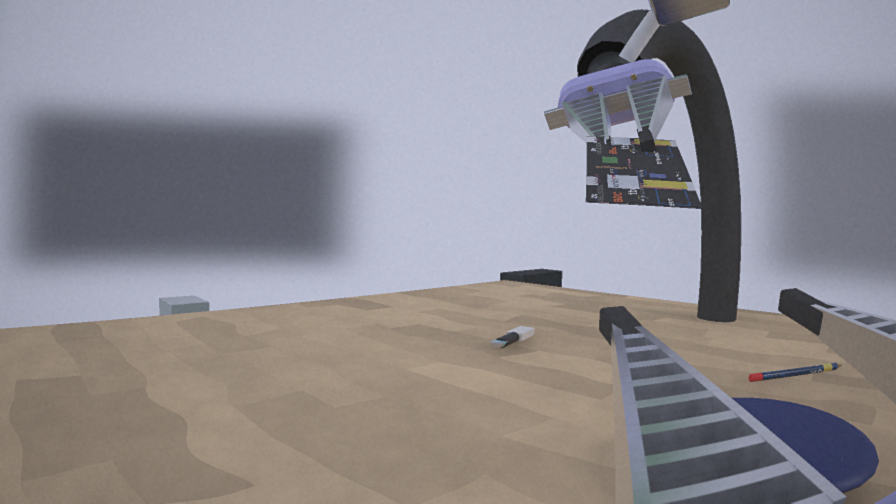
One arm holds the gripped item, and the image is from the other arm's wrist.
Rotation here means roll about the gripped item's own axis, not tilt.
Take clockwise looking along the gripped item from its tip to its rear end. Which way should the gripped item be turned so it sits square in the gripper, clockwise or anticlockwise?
anticlockwise
